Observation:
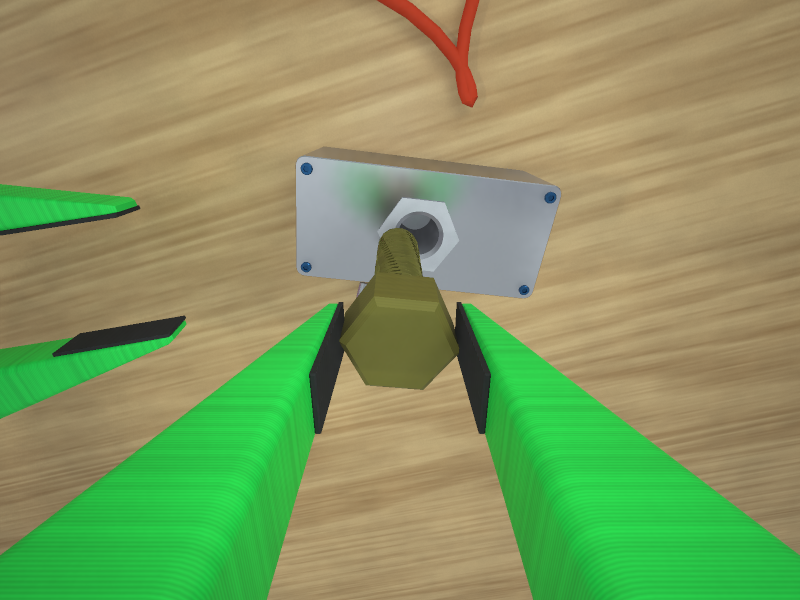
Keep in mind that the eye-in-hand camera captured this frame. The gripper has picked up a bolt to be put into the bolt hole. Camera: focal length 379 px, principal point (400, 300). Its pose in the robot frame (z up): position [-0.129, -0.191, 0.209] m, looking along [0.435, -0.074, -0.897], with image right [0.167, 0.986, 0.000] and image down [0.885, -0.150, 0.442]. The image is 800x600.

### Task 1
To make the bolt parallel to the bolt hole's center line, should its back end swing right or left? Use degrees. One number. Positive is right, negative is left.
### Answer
-1
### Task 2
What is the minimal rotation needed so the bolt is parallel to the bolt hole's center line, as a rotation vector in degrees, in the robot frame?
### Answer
[1, -2, 0]
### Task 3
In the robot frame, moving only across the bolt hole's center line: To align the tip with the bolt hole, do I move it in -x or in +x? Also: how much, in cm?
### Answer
0.31 cm -x
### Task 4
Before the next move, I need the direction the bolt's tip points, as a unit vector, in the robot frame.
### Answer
[-0.03, -0.01, -1.00]
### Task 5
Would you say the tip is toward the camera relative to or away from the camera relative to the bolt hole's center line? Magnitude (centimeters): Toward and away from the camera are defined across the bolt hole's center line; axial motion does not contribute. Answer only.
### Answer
0.41 cm away
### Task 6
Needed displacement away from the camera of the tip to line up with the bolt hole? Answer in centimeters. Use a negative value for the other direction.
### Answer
-0.41
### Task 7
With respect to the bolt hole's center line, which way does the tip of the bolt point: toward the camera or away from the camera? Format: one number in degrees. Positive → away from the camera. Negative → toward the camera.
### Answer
-1
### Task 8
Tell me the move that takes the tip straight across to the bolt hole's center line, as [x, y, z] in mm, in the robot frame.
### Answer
[-3.1, 10.9, 0.0]
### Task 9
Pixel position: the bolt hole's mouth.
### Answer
(418, 236)
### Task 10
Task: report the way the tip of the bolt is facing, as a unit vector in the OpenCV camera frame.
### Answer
[-0.01, -0.46, 0.89]
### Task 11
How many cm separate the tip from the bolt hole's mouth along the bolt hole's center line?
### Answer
0.14 cm
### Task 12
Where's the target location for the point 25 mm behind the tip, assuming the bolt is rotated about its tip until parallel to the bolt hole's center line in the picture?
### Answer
(397, 264)
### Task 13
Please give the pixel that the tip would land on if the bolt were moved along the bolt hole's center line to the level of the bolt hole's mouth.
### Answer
(397, 245)
